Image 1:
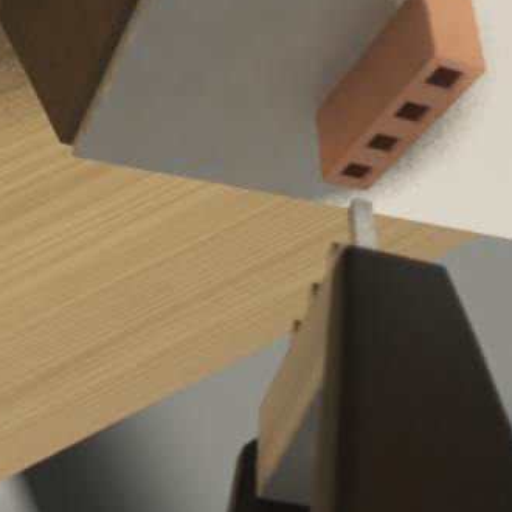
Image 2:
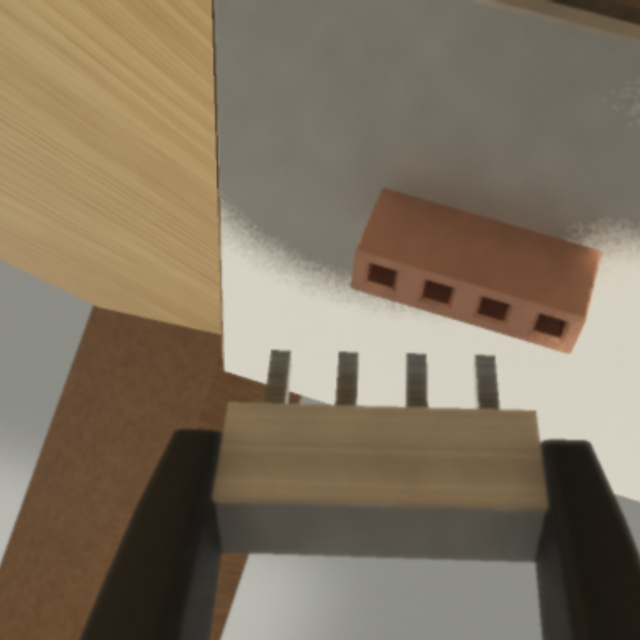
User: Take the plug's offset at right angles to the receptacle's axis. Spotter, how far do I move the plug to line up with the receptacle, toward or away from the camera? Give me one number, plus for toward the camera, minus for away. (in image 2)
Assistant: -9 mm

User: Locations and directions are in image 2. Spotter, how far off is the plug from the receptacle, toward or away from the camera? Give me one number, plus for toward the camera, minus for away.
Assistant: +9 mm

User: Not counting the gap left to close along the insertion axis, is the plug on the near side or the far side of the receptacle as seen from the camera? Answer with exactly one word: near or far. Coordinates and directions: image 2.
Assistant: near

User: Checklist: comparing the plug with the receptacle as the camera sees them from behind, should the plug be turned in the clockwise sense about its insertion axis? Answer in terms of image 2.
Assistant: Yes

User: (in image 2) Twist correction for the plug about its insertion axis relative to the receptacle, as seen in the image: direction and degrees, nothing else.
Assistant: clockwise 7°

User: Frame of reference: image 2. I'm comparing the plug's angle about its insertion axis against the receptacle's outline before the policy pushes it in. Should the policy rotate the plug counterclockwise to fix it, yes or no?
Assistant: No.

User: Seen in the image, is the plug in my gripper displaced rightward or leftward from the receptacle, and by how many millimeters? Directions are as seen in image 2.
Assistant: Leftward, 7 mm

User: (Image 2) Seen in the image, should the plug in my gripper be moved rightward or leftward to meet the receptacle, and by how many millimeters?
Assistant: Rightward, 7 mm

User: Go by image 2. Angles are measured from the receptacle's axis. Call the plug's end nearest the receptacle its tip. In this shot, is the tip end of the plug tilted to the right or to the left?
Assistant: It's tilted to the left.

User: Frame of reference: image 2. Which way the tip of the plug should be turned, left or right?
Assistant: It should be turned to the right.

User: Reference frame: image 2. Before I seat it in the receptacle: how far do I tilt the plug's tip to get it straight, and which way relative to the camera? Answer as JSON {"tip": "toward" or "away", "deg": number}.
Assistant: {"tip": "toward", "deg": 12}
